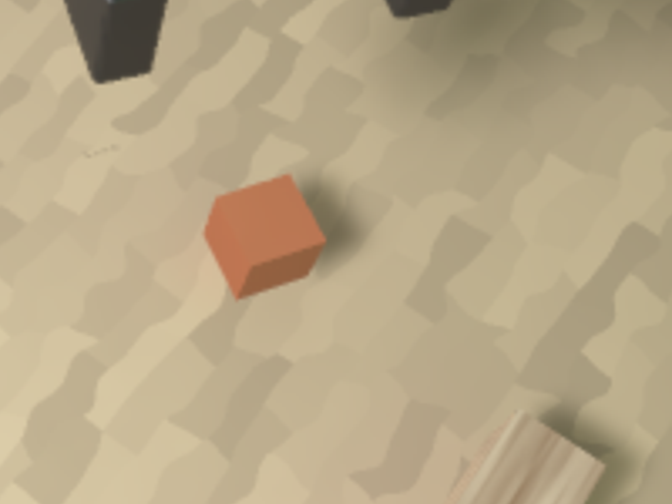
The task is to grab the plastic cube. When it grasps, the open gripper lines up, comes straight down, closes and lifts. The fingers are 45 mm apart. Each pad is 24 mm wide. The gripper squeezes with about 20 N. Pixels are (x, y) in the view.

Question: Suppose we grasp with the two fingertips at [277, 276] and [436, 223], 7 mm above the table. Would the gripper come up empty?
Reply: Yes.
